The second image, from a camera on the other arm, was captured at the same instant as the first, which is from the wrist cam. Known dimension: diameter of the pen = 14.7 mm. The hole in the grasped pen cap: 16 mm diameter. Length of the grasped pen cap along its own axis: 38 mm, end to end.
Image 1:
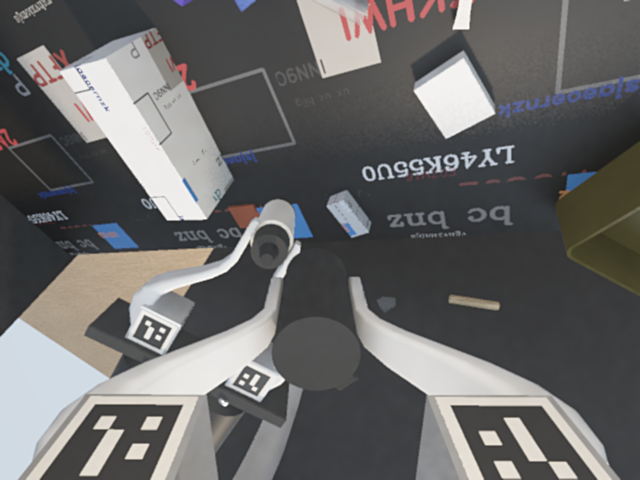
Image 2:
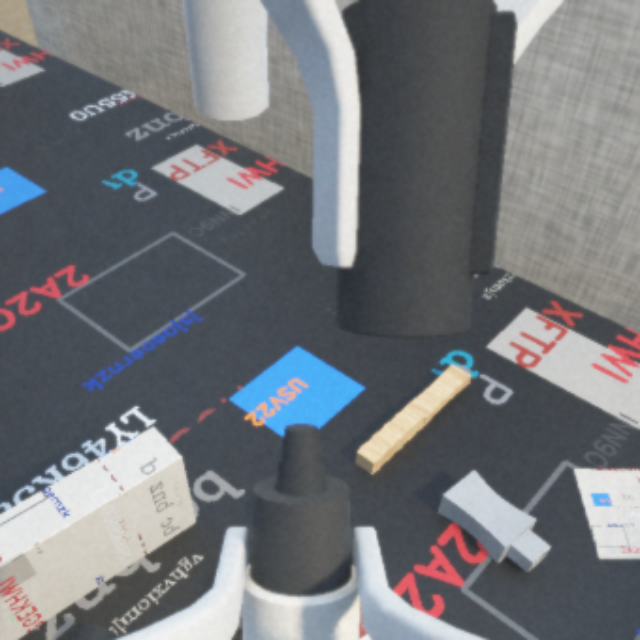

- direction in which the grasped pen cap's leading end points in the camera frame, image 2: [0.00, 0.94, 0.35]
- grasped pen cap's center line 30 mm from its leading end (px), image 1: (315, 333)
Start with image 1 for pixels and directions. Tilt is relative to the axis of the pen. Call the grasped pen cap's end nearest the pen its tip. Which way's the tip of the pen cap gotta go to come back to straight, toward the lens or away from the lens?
Away
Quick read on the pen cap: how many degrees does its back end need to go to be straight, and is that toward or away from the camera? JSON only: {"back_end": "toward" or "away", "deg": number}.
{"back_end": "toward", "deg": 4}
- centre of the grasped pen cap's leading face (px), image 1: (315, 275)
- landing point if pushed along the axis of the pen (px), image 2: (397, 414)
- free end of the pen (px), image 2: (301, 427)
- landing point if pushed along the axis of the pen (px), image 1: (314, 261)
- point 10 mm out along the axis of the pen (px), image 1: (264, 270)
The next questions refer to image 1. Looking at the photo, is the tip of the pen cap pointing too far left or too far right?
It's pointing too far right.
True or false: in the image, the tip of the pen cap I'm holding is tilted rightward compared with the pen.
True
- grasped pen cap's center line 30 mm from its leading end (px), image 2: (414, 84)
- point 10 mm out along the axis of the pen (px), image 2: (301, 353)
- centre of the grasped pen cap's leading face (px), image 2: (401, 325)
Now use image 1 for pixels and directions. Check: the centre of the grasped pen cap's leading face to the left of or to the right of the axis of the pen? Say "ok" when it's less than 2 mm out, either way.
right
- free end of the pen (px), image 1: (266, 260)
